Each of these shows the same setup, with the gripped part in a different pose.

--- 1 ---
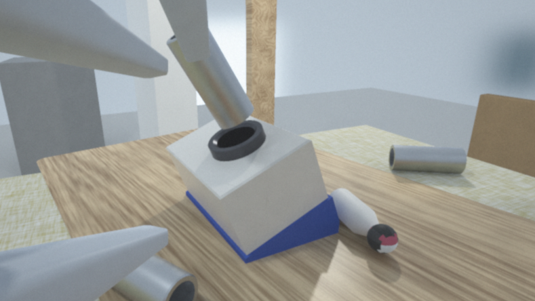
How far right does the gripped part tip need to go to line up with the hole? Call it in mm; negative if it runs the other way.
-6
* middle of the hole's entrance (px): (234, 134)
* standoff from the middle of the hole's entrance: 15 mm

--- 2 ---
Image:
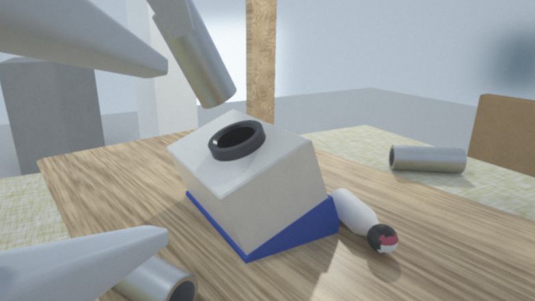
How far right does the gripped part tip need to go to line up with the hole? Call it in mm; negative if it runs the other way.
0
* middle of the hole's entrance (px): (234, 134)
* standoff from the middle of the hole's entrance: 29 mm
